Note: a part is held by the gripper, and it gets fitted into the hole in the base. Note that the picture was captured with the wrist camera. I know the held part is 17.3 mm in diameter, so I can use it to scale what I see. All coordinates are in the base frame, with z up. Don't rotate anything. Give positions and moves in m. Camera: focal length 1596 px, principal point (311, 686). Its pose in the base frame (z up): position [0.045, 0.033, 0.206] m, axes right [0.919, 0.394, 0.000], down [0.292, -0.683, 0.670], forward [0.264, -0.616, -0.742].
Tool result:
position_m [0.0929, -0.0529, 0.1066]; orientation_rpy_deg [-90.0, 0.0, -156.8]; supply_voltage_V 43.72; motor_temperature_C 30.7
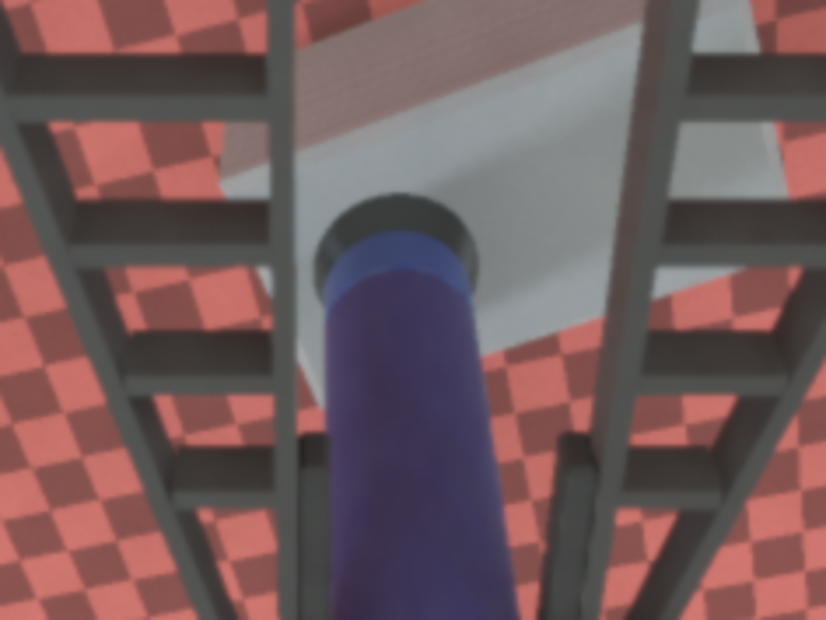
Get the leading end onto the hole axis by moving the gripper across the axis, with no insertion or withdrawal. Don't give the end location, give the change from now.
[-0.0004, 0.0009, 0.0000]
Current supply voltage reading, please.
43.72 V
